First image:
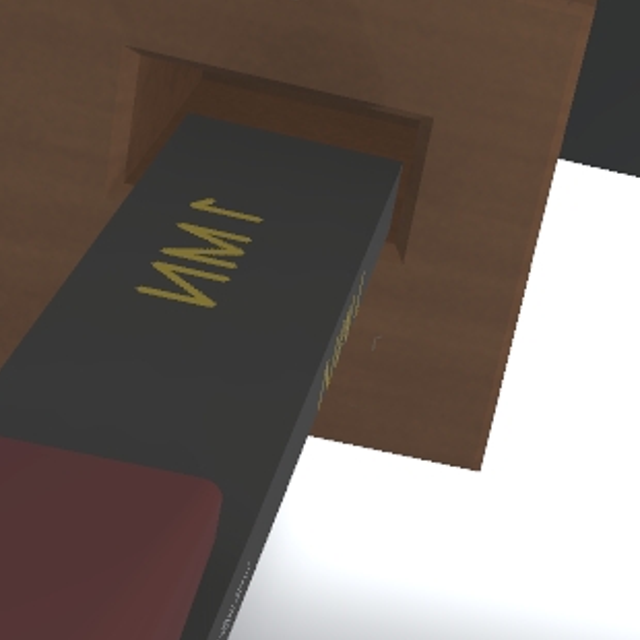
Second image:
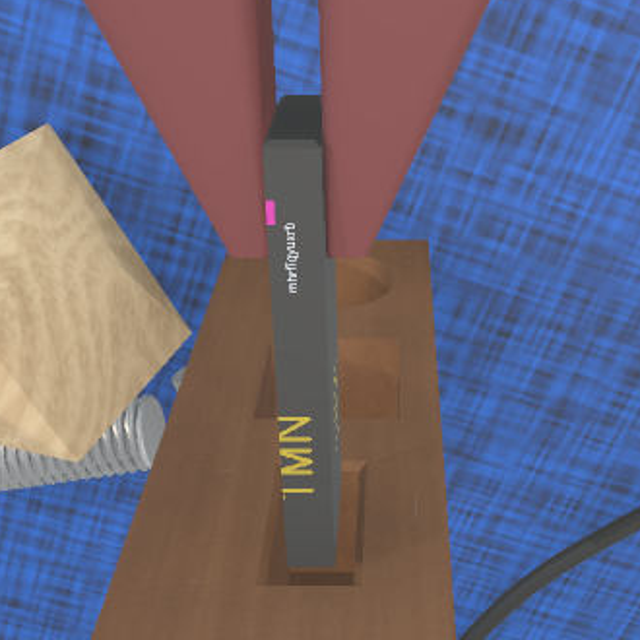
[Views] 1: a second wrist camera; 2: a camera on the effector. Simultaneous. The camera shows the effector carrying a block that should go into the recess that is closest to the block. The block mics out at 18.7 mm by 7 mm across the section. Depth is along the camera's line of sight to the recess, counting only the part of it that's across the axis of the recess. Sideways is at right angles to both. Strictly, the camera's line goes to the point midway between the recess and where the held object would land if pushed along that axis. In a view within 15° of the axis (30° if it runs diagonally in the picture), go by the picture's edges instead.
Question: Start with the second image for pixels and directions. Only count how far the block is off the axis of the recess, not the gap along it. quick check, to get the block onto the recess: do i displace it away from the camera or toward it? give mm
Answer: away from the camera, 3 mm
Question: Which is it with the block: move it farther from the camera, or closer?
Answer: Move it farther from the camera, 3 mm.
